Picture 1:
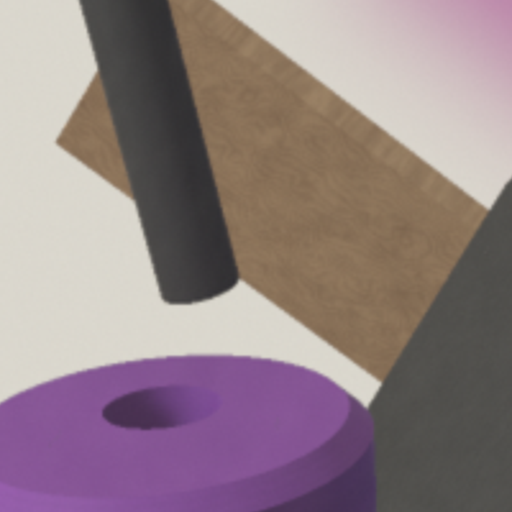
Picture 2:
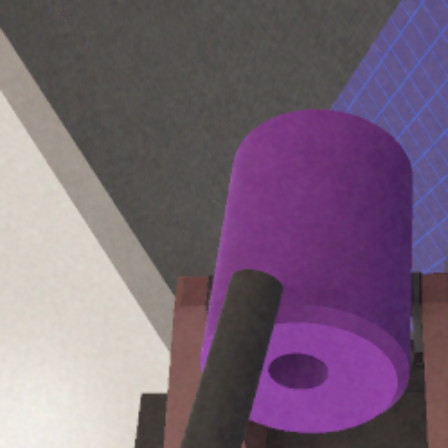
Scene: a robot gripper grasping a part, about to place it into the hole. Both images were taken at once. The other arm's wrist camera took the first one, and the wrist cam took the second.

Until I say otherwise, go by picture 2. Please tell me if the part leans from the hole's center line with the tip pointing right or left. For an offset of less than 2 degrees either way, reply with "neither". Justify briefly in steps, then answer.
Tip at (257, 284)
20 mm back along its center line: (222, 407)
If it were straight, that would be at (241, 398)
The difference has a component of 18.9 px left
At about 7.55 px/mm, that's 18.9 / 7.55 = 2.5 mm
Its rear end leans asin(2.5 / 20) = 7° that way, so its tip points right
Answer: right

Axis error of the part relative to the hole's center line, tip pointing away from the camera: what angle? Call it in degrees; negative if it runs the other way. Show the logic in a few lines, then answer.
If it were straight, the part would be seen about 50° from end-on
It's seen about 59° from end-on
Its rear end leans 59 - 50 = 9° away from the camera, so its tip points towards the camera
Answer: -9

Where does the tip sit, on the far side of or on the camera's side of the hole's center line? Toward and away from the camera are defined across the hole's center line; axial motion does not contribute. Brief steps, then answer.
Picture 2: tip at (257, 284), hole at (298, 371)
Picture 1: tip at (200, 287), hole at (162, 406)
Let g be the gap along the axis, d the offset away from picture 2's camera, and s the offset to the right in picture 2
s ≈ -7.8 mm
In picture 2 it looks -12.0 mm out along the axis: 0.81 g + 0.59 d + 0.01 s = -12.0
In picture 1 it looks 11.3 mm out along the axis: 0.93 g - 0.32 d - 0.17 s = 11.3
Solving: g = 2.6 mm, d = -23.7 mm
Answer: camera's side
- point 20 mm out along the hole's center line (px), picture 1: (147, 176)
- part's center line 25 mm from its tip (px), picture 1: (136, 47)
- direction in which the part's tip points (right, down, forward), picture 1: [0.15, 0.93, 0.33]
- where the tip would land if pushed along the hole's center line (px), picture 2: (259, 271)
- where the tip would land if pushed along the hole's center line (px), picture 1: (202, 312)

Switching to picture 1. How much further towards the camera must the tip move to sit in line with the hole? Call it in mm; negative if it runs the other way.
24.6

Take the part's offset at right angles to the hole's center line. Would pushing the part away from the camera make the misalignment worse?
Yes
